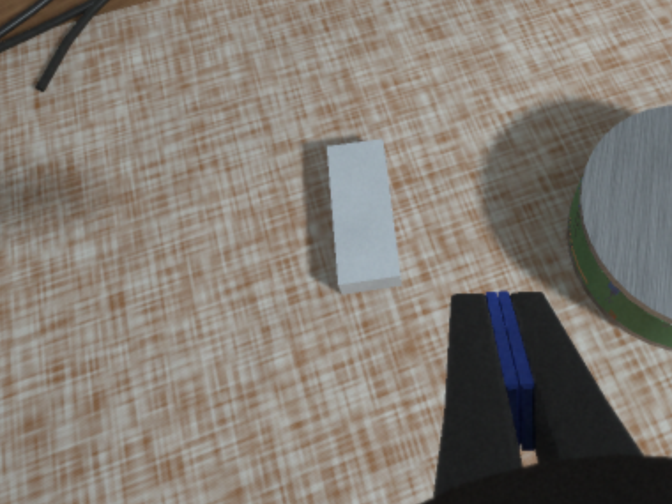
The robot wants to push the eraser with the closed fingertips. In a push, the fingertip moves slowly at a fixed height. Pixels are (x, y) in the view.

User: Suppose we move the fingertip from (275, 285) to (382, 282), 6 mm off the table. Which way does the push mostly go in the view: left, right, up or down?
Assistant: right

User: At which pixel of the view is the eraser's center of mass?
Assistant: (363, 213)

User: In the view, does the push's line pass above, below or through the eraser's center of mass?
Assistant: Below it

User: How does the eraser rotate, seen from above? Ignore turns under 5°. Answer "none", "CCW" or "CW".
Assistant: CCW
